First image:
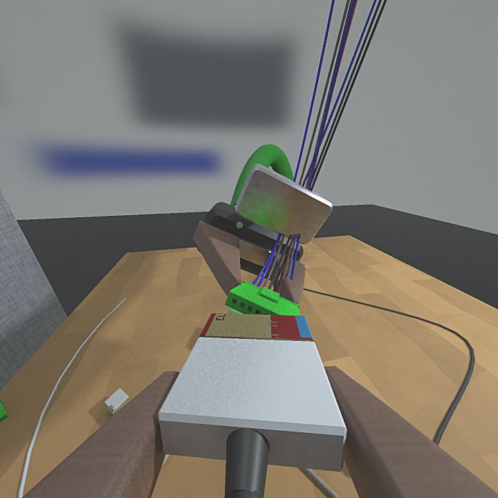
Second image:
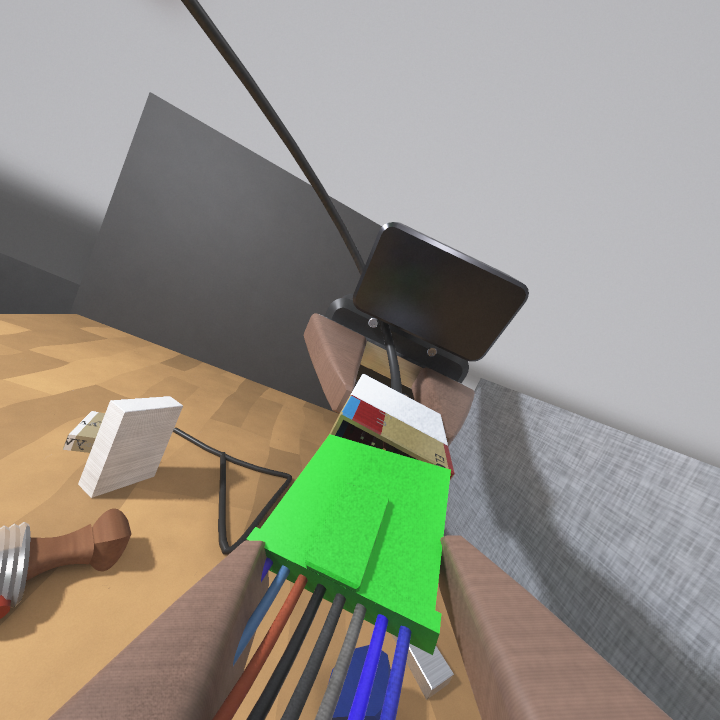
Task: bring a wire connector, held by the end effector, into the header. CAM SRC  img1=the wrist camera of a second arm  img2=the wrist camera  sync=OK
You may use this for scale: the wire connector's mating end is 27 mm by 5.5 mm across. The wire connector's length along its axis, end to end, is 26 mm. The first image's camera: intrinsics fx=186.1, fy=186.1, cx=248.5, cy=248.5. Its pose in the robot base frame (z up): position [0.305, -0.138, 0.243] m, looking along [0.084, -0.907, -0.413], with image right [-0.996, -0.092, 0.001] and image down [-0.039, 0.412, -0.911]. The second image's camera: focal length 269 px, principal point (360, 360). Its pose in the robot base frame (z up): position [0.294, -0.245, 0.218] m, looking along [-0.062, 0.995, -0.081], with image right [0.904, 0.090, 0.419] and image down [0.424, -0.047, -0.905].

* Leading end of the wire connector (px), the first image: (261, 314)
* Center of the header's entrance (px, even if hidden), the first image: (257, 325)
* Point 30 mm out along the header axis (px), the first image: (260, 288)
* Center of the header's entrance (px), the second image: (389, 456)
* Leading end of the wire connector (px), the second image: (385, 459)
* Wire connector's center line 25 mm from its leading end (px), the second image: (334, 583)
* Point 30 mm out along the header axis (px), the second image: (371, 591)
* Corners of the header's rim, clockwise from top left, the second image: (343, 419), (447, 475), (434, 492), (333, 438)
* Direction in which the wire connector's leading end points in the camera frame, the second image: [0.37, -0.40, 0.84]
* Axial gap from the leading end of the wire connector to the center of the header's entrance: 4.2 mm
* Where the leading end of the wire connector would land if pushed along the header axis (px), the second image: (386, 448)
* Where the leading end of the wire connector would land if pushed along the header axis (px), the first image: (261, 321)

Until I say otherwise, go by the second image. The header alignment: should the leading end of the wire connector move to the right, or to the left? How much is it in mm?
Right, 0.8 mm

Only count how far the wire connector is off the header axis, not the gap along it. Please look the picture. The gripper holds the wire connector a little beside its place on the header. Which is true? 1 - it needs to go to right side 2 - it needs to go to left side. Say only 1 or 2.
1

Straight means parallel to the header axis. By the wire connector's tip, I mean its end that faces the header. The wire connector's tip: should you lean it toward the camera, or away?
away

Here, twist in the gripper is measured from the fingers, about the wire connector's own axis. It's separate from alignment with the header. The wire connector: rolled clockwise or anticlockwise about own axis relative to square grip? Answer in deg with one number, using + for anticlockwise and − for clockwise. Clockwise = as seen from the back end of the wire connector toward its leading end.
-0.6

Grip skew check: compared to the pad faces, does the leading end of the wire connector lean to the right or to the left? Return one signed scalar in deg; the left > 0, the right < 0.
-23.1

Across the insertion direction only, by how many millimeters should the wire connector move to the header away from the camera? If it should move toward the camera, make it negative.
+2.0 mm

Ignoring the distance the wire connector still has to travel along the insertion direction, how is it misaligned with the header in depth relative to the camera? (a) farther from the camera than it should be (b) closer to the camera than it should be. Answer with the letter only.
b

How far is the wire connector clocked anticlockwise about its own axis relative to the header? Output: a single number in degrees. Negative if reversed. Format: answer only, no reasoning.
21.9

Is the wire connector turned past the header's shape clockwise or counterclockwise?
counterclockwise

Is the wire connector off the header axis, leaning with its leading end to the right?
Yes

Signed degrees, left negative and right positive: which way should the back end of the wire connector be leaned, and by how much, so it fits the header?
+10.3°
